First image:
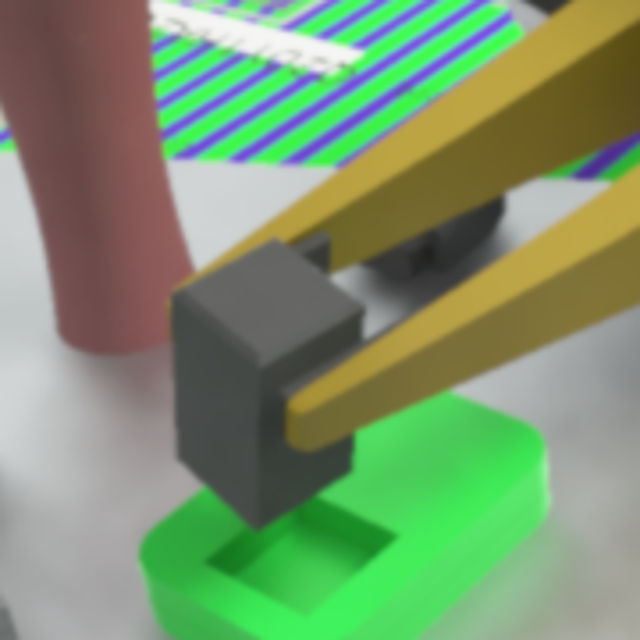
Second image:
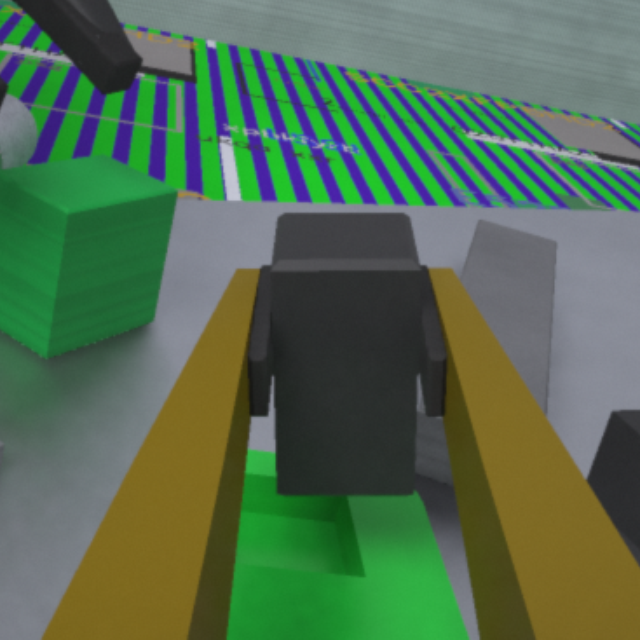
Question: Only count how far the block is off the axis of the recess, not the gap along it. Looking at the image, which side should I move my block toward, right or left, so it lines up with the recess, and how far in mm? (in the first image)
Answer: Right, 3 mm
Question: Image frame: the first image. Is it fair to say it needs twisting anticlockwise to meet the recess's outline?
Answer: Yes
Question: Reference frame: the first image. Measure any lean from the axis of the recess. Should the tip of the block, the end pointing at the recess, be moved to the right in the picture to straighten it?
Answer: Yes
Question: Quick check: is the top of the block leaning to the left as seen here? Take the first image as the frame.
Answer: No.
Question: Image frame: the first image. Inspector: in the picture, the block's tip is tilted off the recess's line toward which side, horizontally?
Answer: Left
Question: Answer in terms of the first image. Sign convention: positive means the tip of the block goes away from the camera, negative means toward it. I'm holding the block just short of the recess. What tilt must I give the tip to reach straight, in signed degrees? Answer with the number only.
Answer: -10
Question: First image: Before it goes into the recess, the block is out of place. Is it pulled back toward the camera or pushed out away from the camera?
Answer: Pushed out
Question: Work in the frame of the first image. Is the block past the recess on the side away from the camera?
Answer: Yes
